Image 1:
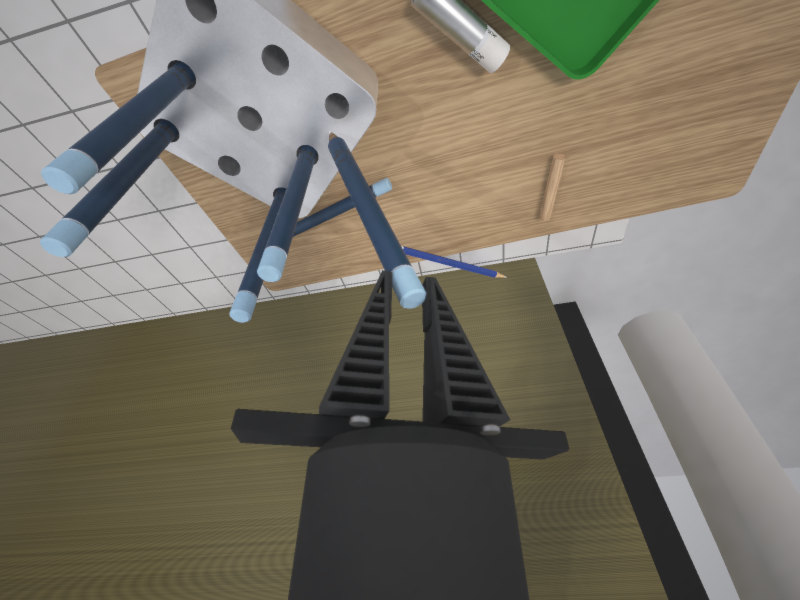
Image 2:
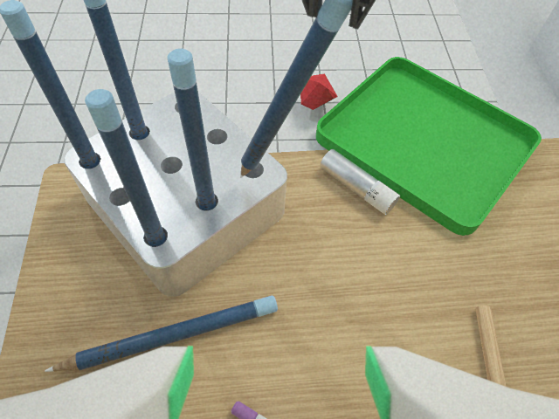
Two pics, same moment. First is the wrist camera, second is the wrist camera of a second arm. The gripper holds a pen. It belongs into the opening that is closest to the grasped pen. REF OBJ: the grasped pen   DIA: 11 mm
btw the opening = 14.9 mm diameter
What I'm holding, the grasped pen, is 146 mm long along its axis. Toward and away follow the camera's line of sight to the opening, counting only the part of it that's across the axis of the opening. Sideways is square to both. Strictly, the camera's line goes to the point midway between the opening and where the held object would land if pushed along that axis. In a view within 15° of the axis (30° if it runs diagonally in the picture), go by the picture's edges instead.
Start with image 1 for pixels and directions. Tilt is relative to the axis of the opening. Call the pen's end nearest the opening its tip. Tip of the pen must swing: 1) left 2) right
2
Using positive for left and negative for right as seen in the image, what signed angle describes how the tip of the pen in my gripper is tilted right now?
18°
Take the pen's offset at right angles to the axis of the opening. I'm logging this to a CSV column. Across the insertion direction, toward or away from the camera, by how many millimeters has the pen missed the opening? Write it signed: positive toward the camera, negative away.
-13.8
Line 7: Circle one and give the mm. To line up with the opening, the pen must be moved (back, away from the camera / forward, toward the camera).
Forward, toward the camera, 13.8 mm
